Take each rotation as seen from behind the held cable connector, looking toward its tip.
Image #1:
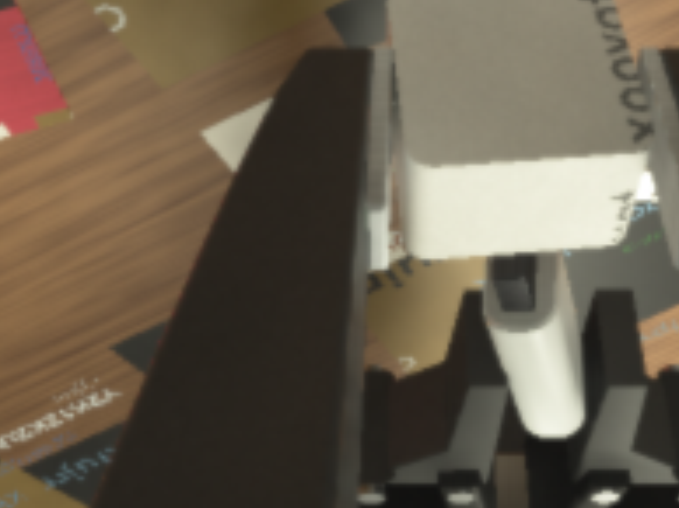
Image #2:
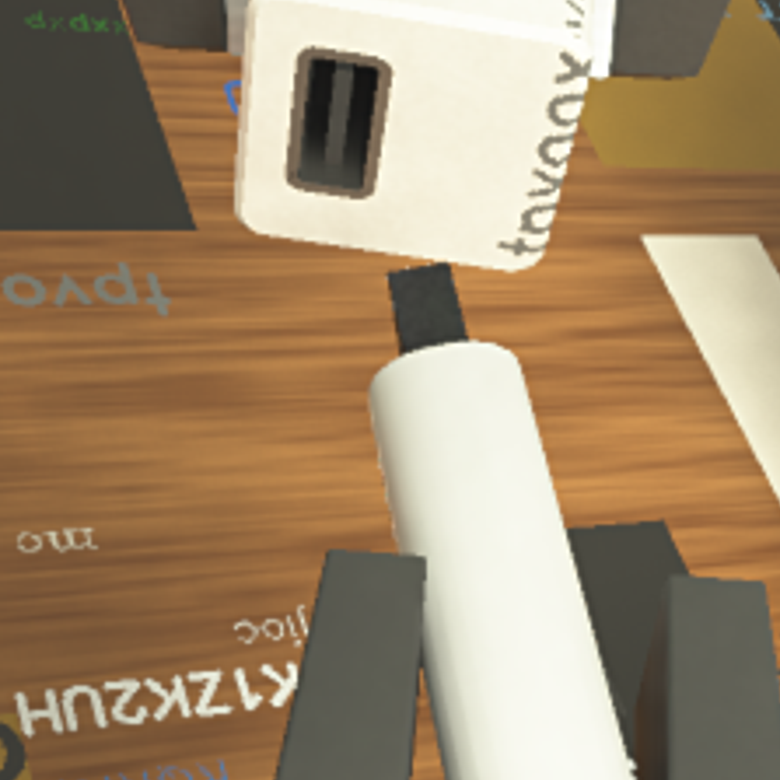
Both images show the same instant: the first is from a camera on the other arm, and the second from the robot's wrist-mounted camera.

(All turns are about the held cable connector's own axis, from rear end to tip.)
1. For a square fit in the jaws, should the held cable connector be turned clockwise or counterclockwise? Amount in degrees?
Clockwise, 7°
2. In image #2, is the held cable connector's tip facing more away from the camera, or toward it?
Away
